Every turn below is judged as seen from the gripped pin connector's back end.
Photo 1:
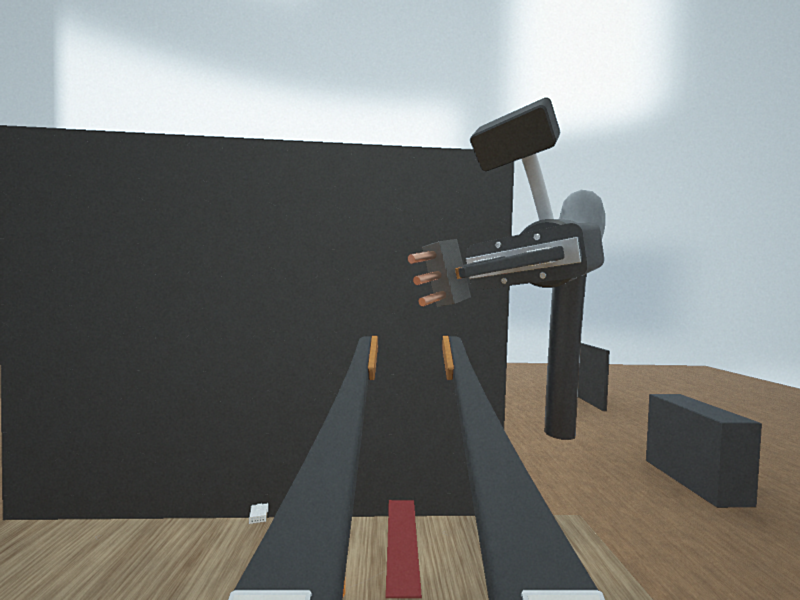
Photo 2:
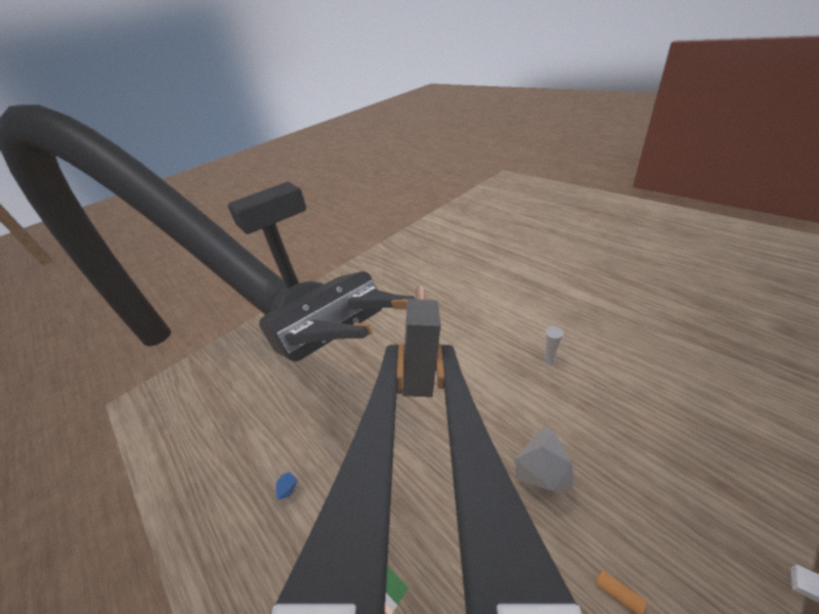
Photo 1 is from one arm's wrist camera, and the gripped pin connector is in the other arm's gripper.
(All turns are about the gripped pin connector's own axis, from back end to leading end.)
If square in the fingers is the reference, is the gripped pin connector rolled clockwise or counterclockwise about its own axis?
clockwise
